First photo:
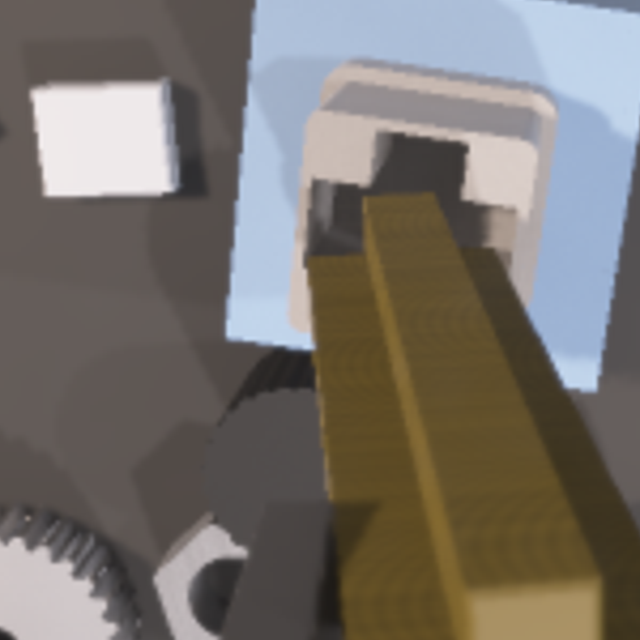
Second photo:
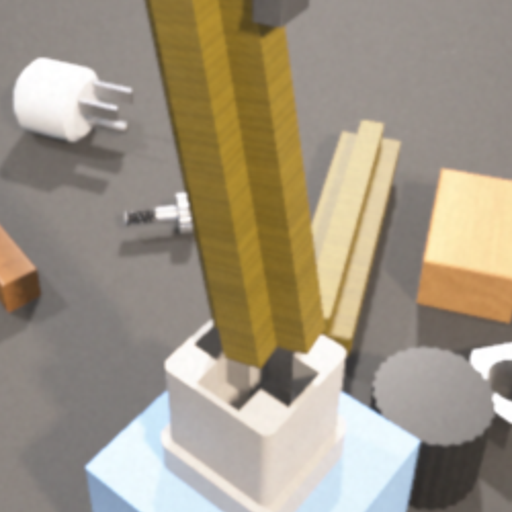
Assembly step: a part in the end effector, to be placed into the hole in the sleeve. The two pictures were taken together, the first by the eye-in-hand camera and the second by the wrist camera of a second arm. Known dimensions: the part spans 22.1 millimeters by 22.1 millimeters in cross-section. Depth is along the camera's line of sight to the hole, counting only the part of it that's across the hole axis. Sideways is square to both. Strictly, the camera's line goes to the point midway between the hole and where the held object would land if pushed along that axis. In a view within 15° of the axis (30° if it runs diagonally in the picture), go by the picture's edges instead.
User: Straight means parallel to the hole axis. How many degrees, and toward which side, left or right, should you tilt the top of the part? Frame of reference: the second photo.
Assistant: 9 degrees, right

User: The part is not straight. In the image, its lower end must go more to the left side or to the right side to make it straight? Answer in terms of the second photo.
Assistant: left

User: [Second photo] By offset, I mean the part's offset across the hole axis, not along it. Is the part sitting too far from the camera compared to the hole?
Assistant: Yes

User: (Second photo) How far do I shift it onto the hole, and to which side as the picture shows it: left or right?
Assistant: 2.6 mm to the left

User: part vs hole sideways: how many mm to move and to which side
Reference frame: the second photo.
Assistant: 2.6 mm, left

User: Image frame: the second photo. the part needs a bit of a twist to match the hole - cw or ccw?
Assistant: cw

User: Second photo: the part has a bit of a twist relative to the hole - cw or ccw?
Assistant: ccw

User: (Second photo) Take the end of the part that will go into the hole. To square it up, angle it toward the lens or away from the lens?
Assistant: Away from the lens

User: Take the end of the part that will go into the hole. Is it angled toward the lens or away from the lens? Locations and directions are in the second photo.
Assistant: Toward the lens
